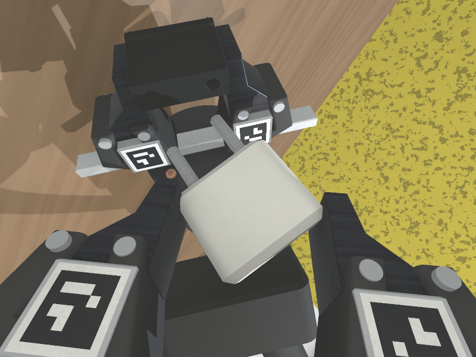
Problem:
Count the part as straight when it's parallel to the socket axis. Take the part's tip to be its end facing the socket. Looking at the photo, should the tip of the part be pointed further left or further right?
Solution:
It should be pointed further right.

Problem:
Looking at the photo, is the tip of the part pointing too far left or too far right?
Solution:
It's pointing too far left.

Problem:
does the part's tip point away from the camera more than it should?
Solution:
yes

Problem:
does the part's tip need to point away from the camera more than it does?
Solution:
no

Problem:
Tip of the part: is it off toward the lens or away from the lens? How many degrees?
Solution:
Away from the lens, 3°

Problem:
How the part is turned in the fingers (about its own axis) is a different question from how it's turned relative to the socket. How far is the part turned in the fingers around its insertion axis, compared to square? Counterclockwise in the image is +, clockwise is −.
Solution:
13°

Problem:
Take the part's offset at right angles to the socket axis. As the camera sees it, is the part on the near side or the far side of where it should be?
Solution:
the far side

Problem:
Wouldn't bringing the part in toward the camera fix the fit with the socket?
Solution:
Yes

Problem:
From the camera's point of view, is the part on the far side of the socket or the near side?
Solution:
The far side

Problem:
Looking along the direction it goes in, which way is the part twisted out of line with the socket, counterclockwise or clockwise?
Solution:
It's twisted 11° counterclockwise out of line.

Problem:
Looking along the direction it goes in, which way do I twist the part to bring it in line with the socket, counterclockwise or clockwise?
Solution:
Twist it 11° clockwise.

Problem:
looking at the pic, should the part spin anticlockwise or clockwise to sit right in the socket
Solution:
clockwise
